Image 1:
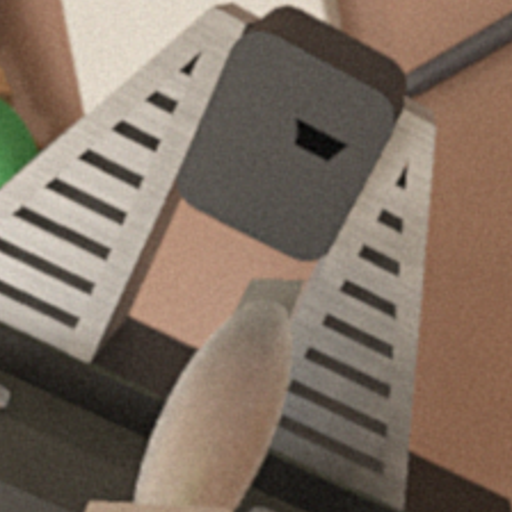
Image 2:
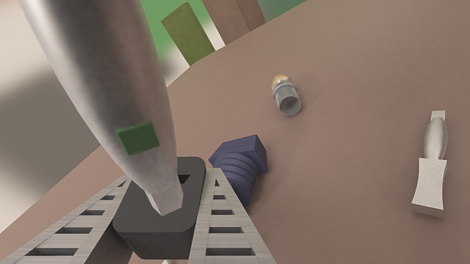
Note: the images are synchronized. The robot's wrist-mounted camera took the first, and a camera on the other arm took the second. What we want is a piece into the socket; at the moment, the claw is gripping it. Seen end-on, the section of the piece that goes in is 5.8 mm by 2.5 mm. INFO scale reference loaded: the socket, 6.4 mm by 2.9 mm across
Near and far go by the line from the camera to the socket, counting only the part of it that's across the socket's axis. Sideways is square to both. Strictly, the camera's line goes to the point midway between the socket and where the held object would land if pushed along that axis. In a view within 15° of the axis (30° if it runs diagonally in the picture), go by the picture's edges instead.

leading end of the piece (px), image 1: (279, 289)
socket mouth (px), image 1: (317, 142)
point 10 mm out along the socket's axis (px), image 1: (301, 171)
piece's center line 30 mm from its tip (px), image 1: (209, 444)
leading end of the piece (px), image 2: (170, 206)
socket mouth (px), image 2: (177, 179)
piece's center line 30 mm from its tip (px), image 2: (97, 29)
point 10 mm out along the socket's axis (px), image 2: (169, 152)
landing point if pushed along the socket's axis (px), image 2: (179, 229)
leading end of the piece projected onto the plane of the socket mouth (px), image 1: (294, 255)

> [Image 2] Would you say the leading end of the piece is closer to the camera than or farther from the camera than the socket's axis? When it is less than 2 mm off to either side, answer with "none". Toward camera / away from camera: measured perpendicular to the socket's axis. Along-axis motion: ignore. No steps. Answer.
closer

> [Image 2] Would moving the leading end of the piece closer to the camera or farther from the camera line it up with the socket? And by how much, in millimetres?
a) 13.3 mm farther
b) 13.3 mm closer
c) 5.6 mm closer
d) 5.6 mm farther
a

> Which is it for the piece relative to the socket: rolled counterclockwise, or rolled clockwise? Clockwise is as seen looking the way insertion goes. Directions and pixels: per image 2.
counterclockwise

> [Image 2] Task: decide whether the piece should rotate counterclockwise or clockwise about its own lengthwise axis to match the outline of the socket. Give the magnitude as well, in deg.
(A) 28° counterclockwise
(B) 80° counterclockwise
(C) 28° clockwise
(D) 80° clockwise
C

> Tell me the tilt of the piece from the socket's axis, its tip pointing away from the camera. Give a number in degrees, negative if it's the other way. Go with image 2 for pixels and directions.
0

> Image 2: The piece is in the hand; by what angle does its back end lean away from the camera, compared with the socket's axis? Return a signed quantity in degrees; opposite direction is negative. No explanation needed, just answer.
0

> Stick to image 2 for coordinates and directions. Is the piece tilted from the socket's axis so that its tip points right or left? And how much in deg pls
0°

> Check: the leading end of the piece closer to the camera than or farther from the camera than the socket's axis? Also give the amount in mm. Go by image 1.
farther, 13.3 mm

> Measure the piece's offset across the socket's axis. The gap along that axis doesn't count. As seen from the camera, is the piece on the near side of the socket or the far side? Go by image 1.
far

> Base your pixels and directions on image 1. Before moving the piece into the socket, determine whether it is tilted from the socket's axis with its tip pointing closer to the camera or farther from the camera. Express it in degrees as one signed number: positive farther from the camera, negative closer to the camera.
0
